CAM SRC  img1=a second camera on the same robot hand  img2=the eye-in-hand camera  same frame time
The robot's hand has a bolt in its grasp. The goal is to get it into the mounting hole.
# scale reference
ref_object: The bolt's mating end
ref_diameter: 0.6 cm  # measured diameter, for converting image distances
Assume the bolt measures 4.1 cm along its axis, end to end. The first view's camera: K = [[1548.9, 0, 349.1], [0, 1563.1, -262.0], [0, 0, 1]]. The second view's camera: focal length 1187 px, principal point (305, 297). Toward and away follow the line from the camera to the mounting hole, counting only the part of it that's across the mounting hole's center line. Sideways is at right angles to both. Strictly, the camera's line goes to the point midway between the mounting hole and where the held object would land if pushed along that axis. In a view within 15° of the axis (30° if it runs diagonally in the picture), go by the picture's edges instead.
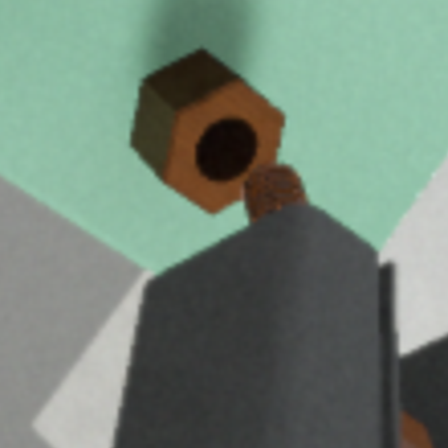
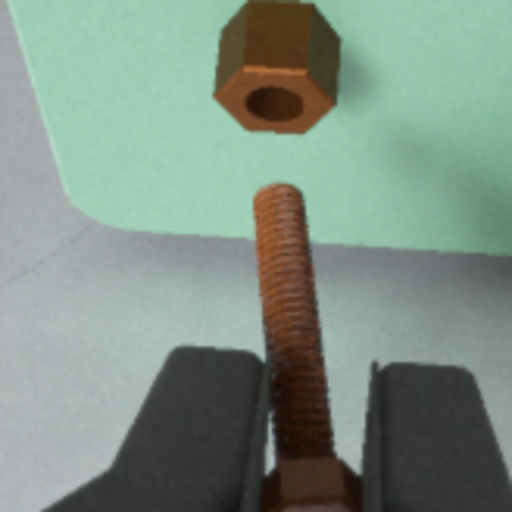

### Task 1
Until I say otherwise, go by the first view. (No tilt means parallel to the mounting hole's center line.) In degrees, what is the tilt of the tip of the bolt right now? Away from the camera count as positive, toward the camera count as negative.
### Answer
+6.7°

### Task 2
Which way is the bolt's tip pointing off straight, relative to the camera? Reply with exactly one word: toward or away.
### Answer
away

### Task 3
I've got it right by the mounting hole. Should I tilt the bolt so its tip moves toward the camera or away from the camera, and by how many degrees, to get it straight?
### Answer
Tip toward the camera, 6.7°

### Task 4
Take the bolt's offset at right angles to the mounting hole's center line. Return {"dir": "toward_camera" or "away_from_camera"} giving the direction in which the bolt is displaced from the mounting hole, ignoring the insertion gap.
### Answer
{"dir": "toward_camera"}

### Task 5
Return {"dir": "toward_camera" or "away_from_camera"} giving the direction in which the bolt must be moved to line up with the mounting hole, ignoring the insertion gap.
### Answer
{"dir": "away_from_camera"}

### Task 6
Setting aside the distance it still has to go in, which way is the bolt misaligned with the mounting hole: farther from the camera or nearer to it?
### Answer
Nearer

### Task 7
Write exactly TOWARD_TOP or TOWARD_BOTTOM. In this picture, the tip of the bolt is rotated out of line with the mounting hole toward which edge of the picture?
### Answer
TOWARD_TOP
